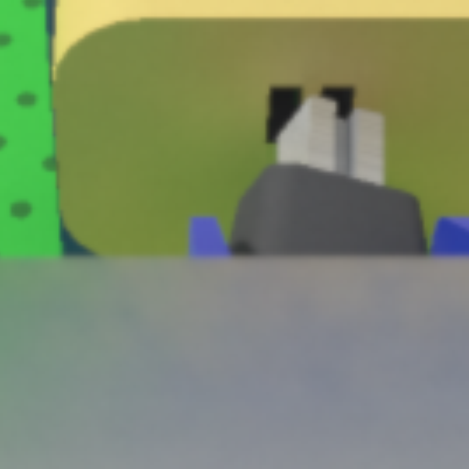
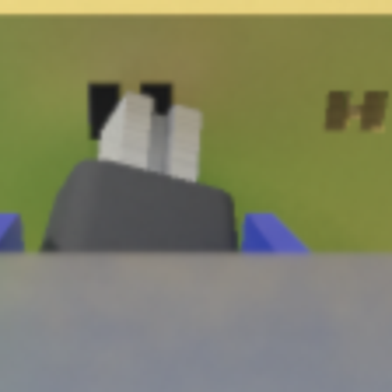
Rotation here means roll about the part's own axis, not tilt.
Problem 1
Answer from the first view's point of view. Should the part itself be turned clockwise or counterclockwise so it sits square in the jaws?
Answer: counterclockwise

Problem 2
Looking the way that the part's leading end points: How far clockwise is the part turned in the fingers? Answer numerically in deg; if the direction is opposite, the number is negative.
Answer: 19

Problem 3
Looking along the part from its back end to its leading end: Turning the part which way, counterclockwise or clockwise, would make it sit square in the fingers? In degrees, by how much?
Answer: 19° counterclockwise

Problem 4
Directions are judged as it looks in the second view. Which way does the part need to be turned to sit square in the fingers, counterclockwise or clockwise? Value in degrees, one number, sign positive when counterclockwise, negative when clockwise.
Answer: 19

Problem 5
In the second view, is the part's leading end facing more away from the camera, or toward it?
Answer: away
